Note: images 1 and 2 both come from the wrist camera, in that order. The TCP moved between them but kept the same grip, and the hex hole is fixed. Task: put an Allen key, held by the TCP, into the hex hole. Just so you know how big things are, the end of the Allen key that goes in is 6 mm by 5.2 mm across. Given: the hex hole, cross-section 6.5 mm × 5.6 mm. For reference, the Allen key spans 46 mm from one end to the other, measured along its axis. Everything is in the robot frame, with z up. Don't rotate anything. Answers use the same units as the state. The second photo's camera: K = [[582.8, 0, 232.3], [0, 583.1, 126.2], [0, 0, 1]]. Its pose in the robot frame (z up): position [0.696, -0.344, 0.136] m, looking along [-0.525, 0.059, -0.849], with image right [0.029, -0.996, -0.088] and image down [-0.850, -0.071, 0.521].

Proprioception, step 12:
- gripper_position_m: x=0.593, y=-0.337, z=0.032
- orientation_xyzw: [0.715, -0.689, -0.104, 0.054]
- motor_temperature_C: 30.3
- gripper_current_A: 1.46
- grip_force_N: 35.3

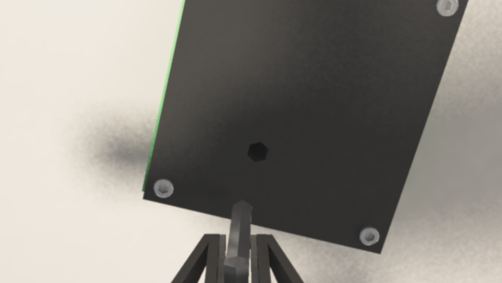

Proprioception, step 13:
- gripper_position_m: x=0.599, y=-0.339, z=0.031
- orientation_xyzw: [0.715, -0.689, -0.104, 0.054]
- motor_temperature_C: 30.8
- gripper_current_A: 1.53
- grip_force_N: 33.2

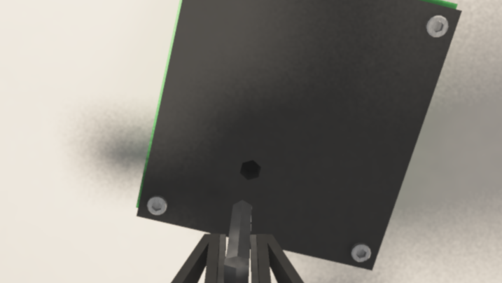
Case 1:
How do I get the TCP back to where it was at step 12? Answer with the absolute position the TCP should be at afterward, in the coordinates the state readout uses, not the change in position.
x=0.593, y=-0.337, z=0.032
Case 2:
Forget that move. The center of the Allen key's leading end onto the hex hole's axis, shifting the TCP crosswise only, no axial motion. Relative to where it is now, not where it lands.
x=0.009, y=-0.002, z=-0.003
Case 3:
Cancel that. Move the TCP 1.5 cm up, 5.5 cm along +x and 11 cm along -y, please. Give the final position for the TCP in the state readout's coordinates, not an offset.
x=0.654, y=-0.449, z=0.046
